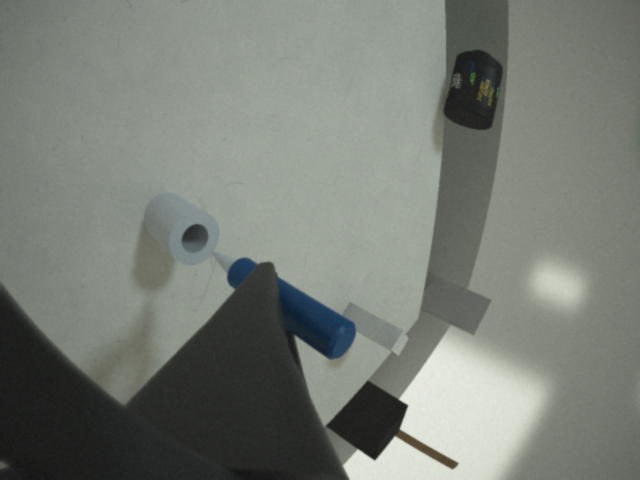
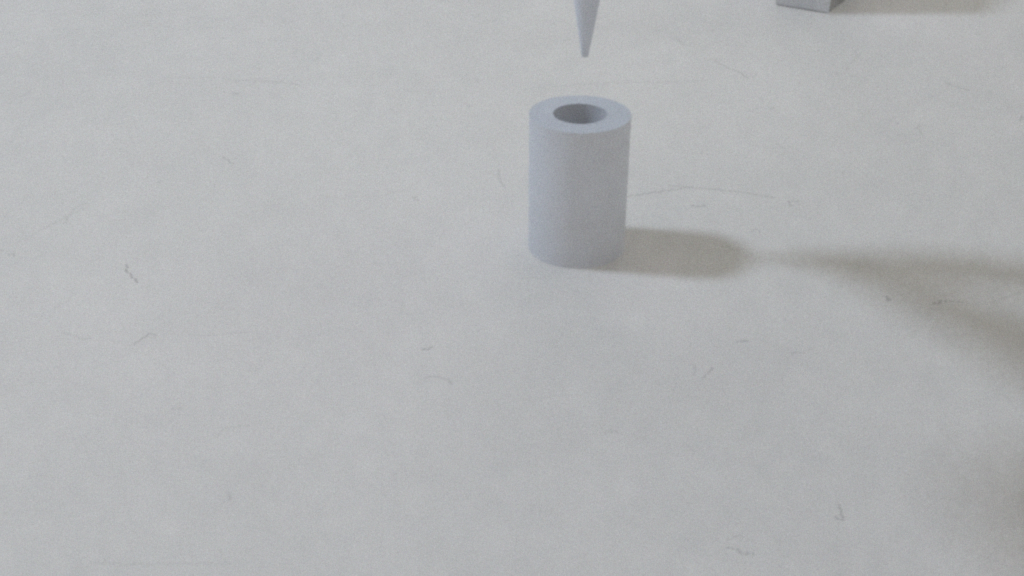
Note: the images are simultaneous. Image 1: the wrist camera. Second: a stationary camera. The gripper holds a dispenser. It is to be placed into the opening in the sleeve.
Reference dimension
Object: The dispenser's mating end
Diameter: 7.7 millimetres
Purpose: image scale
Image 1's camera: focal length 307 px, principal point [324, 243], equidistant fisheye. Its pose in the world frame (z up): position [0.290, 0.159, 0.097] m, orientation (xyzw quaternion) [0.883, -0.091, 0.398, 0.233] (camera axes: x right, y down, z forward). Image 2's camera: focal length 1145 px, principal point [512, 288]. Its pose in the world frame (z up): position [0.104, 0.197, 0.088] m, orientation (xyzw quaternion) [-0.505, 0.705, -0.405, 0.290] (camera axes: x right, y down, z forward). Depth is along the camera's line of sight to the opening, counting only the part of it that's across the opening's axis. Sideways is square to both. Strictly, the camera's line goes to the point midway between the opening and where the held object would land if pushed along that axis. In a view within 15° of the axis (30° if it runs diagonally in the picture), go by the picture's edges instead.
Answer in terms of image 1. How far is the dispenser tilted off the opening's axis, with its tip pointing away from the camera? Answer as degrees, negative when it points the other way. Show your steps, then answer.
Tip at [212, 252]
50 mm back along its center line: [306, 318]
If it were straight, that would be at [306, 317]
The difference has a component of 0.1 px towards the camera
At about 1.91 px/mm, that's 0.1 / 1.91 = 0.1 mm
Its rear end leans asin(0.1 / 50) = 0° that way
=> 0
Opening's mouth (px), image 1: [195, 238]
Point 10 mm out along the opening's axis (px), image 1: [206, 247]
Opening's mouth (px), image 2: [580, 113]
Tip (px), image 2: [584, 56]
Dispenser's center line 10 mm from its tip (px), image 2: [586, 12]
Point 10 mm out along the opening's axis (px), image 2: [581, 71]
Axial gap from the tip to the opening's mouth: 13.3 mm
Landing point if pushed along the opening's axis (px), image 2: [583, 112]
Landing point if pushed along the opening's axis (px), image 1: [196, 240]
